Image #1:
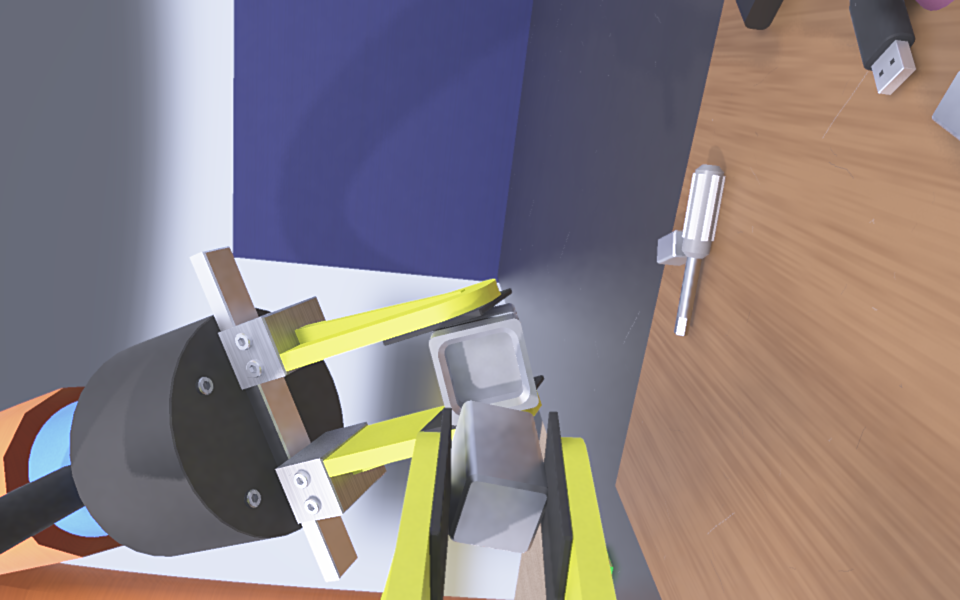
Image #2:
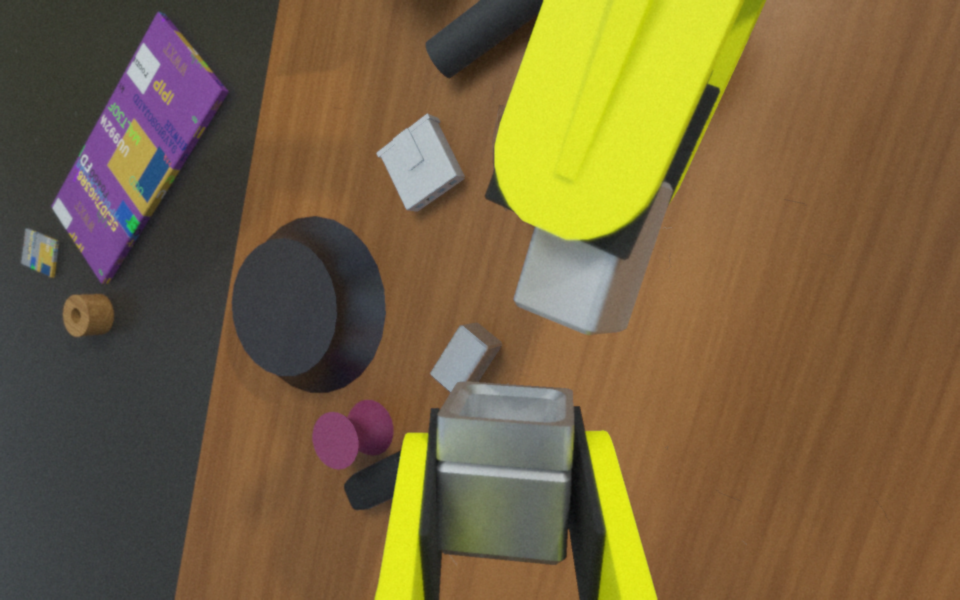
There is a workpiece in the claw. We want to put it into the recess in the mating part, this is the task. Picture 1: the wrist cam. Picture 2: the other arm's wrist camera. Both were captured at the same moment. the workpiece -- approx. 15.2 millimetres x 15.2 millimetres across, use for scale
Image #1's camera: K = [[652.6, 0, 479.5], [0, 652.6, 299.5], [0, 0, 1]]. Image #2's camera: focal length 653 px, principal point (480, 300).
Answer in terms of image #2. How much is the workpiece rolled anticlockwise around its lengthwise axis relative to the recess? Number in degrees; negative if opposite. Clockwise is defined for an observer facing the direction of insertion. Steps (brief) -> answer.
Across its tip, its midline runs from (535, 305) to (605, 333)
Matched to the recess, that would run from (529, 306) to (609, 330)
So it's rolled about 28° clockwise
Final answer: -28

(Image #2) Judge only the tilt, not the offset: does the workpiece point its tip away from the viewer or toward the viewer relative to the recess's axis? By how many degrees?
1° away

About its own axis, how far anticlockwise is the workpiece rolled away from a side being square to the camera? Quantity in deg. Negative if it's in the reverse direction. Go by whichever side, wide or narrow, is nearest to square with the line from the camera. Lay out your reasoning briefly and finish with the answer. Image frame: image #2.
Across its tip, its midline runs from (535, 305) to (605, 333)
Square to the camera, that would run from (529, 306) to (609, 331)
So it's rolled about 25° clockwise
Final answer: -25

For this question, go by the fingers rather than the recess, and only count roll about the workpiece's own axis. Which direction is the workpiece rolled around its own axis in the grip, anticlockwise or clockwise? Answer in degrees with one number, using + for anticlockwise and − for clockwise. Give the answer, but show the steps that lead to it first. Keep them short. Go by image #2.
Across its tip, its midline runs from (535, 305) to (605, 333)
Square in the fingers, that would run from (531, 305) to (608, 332)
So it's rolled about 13° clockwise
Final answer: -13

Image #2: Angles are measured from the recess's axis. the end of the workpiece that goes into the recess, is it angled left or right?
left

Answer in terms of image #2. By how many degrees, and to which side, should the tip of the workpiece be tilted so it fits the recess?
14° to the right

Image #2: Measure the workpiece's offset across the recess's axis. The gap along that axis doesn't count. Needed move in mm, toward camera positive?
-1.3 mm

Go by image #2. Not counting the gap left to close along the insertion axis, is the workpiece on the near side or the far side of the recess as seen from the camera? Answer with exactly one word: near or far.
near

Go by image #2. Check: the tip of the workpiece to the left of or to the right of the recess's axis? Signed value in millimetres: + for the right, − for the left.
9.3

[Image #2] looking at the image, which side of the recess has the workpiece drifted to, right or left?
right
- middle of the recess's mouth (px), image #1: (484, 372)
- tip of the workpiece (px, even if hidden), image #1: (490, 434)
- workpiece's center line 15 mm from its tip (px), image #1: (495, 480)
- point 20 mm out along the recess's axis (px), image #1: (485, 399)
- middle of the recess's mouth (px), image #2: (509, 401)
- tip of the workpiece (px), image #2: (569, 318)
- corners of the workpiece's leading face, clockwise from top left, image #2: (514, 305), (554, 304), (622, 331), (587, 335)
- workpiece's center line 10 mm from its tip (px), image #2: (587, 260)
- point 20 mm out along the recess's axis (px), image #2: (514, 286)
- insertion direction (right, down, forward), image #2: [-0.03, 0.99, 0.15]
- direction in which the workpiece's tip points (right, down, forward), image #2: [-0.27, 0.94, 0.19]
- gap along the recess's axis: 15.1 mm
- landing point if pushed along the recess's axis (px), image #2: (564, 407)
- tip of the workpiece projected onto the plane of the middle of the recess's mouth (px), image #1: (489, 411)
